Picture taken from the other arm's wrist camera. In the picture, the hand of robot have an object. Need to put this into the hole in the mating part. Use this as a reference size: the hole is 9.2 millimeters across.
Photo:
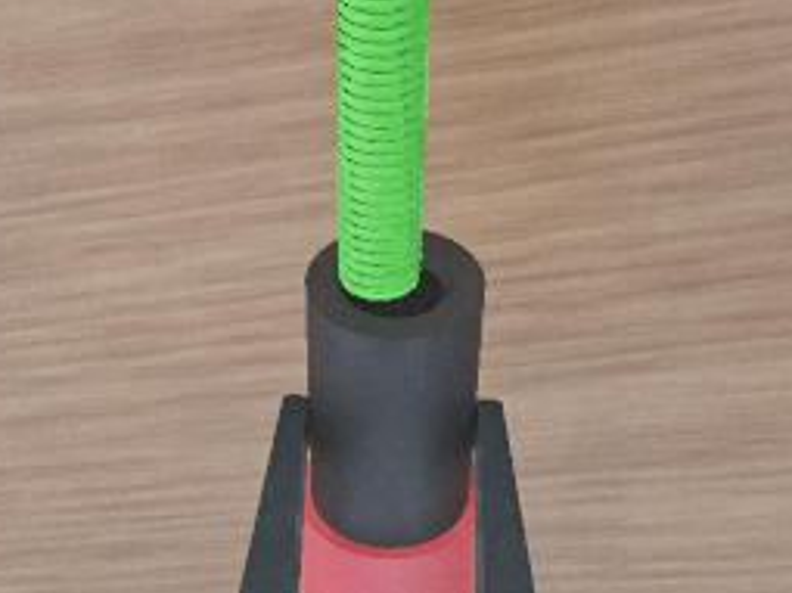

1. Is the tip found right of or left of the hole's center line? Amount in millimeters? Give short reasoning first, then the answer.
Tip at (379, 276), hole at (395, 280)
Gap along the axis ≈ 1.2 mm
Pushed straight in, it lands at (379, 286)
Its miss has a component of 16.0 px left
Scale that way ≈ 10.33 px/mm
Offset = 16.0 / 10.33 = 1.5 mm
So: 1.5 mm left
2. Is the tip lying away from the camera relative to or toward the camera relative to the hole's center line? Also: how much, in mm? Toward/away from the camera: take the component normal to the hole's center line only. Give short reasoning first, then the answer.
Tip at (379, 276), hole at (395, 280)
Gap along the axis ≈ 1.2 mm
Pushed straight in, it lands at (379, 286)
Its miss has a component of 5.9 px toward the camera
Scale that way ≈ 6.48 px/mm
Offset = 5.9 / 6.48 = 0.9 mm
So: 0.9 mm toward
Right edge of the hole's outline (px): (442, 281)
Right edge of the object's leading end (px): (419, 277)
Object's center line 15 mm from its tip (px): (381, 143)
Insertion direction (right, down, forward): [0.00, 0.71, 0.71]
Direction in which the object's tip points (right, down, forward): [0.00, 0.71, 0.71]
